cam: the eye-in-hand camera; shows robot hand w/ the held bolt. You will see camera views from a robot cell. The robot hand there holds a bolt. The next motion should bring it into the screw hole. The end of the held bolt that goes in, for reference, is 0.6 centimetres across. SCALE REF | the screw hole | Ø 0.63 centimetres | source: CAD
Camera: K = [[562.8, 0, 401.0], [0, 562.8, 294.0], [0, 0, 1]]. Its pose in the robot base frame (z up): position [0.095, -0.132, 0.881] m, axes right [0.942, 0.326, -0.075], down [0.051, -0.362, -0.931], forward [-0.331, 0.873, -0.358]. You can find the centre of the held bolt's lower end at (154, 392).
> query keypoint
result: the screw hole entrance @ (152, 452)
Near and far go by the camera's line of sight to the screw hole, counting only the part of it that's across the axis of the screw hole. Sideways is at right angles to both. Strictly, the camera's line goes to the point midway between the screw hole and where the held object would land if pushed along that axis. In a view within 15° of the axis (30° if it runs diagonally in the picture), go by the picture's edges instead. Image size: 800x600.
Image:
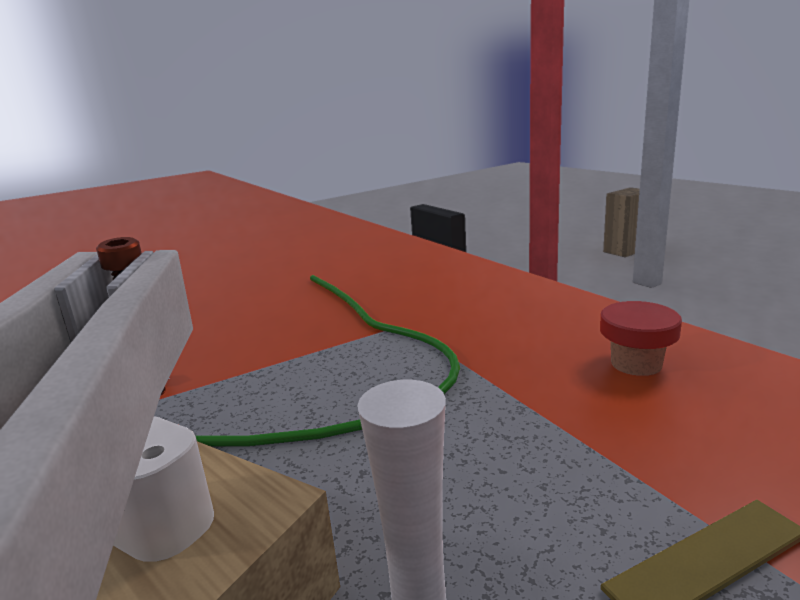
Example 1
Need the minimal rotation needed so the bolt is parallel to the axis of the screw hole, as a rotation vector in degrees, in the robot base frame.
[-3, -5, 0]

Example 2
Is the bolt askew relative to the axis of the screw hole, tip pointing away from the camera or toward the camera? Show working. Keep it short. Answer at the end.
If it were straight, the bolt would be seen about 64° from end-on
It's seen about 58° from end-on
Its top leans 64 - 58 = 6° toward the camera, so its tip points away from the camera
Answer: away

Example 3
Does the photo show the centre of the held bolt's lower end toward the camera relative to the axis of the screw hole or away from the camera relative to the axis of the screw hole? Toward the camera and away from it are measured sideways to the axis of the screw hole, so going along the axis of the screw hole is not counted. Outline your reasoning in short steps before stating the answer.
Tip at (154, 392), screw hole at (152, 452)
Gap along the axis ≈ 22.9 mm
Pushed straight in, it lands at (173, 463)
Its miss has a component of 17.0 px toward the camera
Scale that way ≈ 1.86 px/mm
Offset = 17.0 / 1.86 = 9.1 mm
Answer: toward

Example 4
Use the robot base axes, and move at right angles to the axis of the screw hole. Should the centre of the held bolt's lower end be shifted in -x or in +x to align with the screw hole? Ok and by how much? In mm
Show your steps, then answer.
Move right ≈ -4.3 mm, along [0.66, 0.75, 0.00]
Move away from the camera ≈ 9.1 mm, along [-0.75, 0.66, 0.00]
x: -4.3 × 0.66 + 9.1 × -0.75 = -9.7 mm
Answer: 9.7 mm -x

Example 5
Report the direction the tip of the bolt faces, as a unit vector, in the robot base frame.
[-0.08, 0.05, -1.00]

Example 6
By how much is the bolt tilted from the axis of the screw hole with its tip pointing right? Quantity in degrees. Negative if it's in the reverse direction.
-1

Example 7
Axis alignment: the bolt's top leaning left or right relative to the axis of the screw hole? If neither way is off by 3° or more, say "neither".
neither

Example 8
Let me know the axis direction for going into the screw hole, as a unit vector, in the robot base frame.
[0.00, 0.00, -1.00]
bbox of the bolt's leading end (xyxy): [142, 386, 165, 399]
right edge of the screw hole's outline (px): (164, 448)
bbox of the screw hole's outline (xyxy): [141, 445, 164, 459]
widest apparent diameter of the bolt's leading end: 24 px
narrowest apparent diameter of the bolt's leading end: 11 px
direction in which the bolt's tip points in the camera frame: [0.02, 0.90, 0.43]
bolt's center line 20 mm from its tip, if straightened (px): (136, 324)
